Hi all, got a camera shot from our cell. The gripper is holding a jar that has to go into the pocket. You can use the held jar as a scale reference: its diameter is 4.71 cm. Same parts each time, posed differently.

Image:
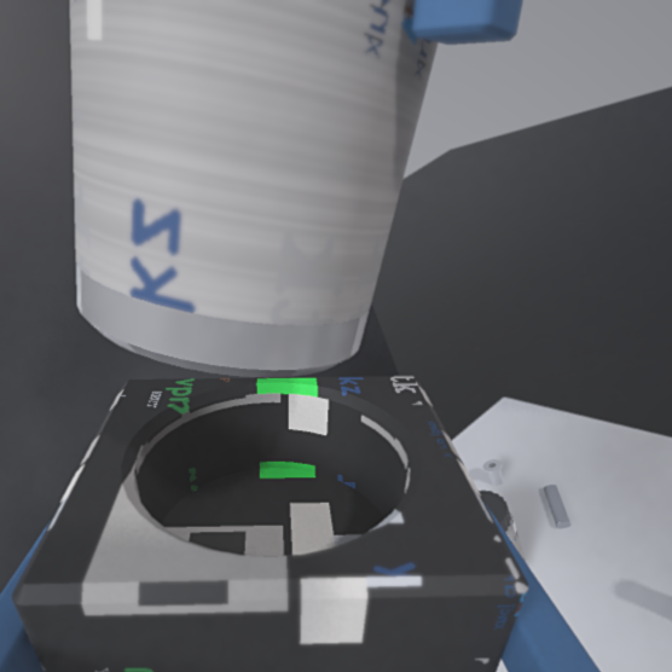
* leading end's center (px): x=224, y=325
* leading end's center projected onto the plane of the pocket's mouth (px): x=232, y=447
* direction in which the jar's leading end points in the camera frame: [-0.17, 0.86, 0.48]

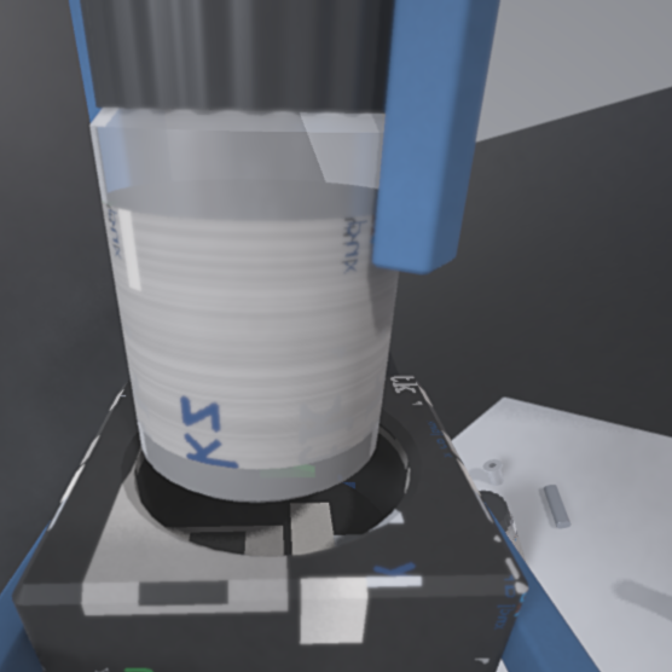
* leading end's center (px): x=260, y=434
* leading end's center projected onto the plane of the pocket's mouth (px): x=260, y=437
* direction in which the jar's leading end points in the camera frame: [-0.02, 0.85, 0.53]

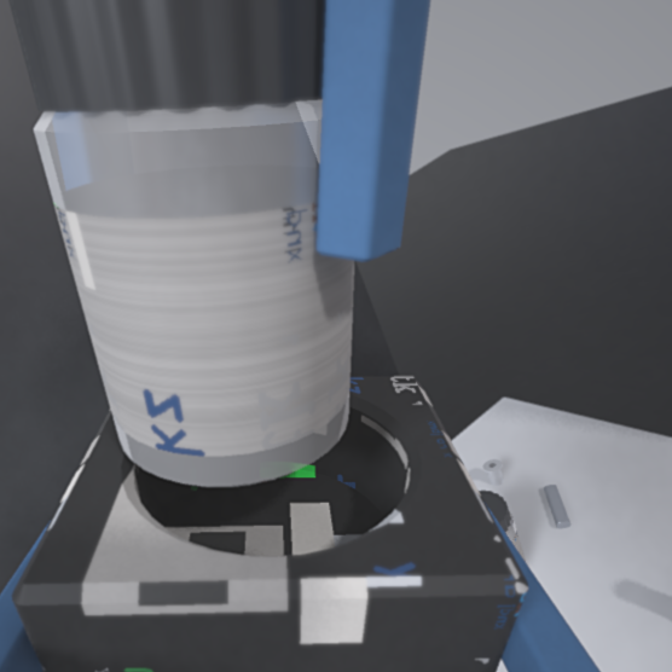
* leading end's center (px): x=235, y=420
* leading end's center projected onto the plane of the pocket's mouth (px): x=236, y=427
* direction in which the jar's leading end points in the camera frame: [0.04, 0.82, 0.57]

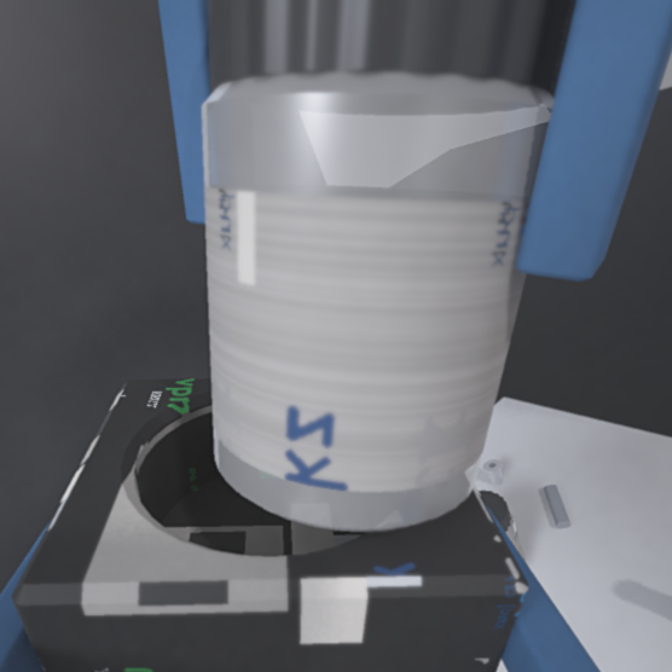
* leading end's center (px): x=342, y=458
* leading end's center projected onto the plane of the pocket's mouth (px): x=341, y=467
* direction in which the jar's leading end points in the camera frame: [-0.03, 0.89, 0.46]

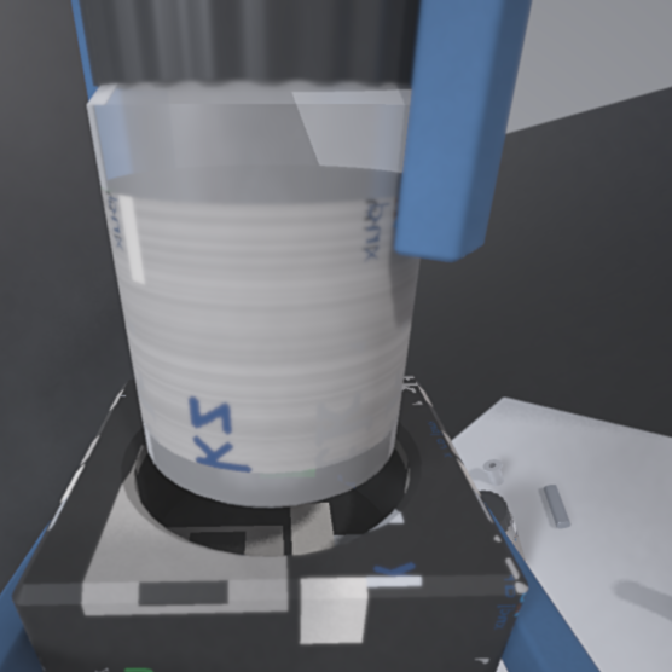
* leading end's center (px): x=271, y=435
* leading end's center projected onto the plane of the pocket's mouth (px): x=272, y=448
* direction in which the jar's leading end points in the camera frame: [0.00, 0.84, 0.54]

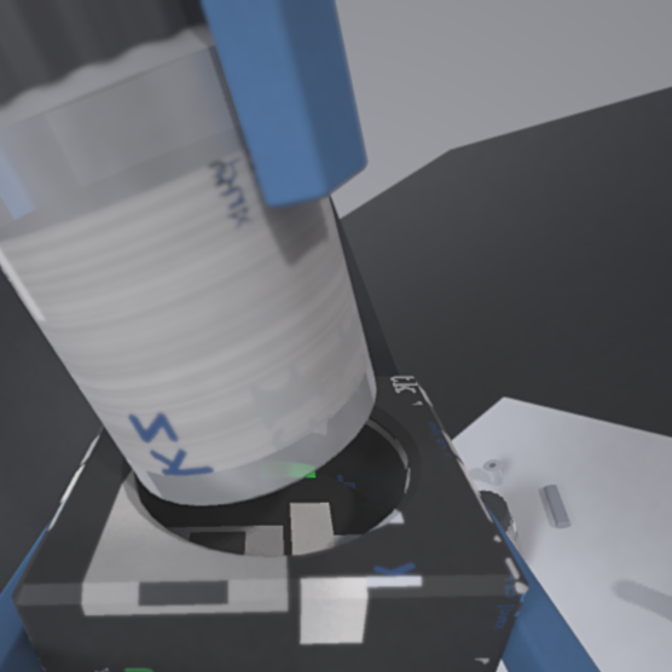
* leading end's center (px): x=255, y=421
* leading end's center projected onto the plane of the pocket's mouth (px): x=256, y=451
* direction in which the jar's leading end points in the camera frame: [0.31, 0.77, 0.56]

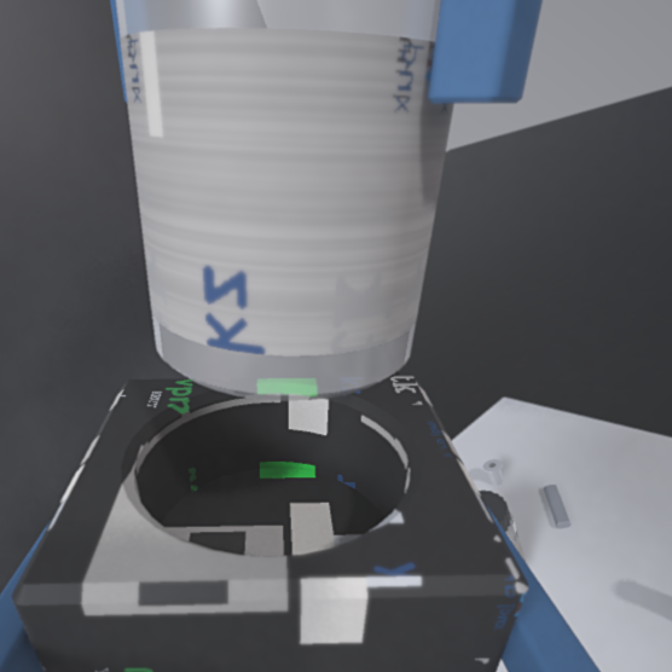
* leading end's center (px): x=283, y=345
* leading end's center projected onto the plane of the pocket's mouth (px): x=283, y=430
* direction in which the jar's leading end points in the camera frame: [-0.03, 0.84, 0.54]

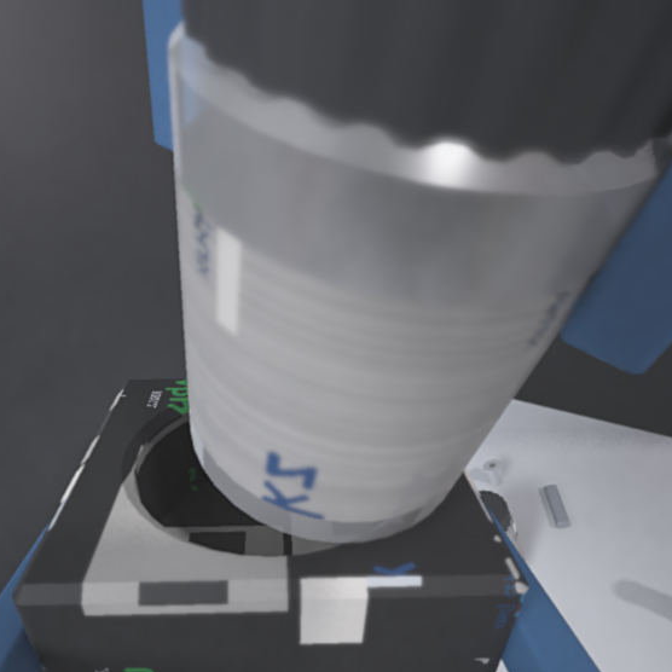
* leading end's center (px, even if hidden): x=325, y=426
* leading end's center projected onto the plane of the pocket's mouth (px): x=323, y=468
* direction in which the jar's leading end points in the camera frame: [-0.11, 0.61, 0.78]
